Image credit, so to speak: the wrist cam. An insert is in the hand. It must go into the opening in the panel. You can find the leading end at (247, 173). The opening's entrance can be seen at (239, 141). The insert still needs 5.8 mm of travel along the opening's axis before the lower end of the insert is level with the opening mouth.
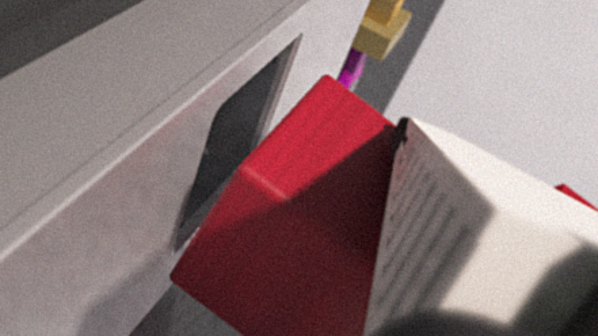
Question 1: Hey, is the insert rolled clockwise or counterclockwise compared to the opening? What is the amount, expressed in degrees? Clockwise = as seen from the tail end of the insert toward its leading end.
counterclockwise, 3°

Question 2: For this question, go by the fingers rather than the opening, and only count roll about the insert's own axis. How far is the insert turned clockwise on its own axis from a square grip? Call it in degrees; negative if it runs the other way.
-16

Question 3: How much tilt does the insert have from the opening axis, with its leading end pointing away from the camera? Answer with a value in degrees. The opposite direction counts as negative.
-7

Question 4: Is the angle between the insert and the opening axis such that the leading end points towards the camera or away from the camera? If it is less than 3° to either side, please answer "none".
towards

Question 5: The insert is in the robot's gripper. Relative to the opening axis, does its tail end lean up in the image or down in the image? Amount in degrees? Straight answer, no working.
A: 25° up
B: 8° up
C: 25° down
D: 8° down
D

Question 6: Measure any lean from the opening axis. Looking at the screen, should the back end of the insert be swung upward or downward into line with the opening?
upward

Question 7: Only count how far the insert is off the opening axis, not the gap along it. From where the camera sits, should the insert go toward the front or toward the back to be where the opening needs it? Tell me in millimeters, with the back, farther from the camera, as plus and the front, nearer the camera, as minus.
+6 mm

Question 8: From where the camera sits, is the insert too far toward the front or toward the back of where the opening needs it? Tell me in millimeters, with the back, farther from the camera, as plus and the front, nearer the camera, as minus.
-6 mm

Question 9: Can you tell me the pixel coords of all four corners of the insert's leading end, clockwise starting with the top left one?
(324, 73), (253, 178), (167, 276), (238, 166)

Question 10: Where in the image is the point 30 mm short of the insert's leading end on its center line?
(368, 265)

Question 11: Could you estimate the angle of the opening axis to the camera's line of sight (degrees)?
77°

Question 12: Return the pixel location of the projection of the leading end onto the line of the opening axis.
(263, 154)
